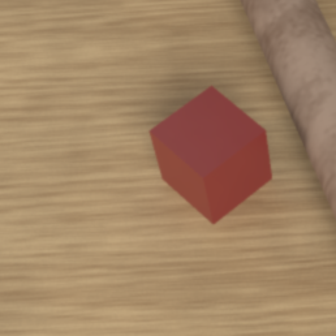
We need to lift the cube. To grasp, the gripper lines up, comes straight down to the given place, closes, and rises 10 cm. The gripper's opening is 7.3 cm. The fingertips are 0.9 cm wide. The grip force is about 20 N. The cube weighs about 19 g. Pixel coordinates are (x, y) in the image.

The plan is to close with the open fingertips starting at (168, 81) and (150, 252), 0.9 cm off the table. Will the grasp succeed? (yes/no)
no
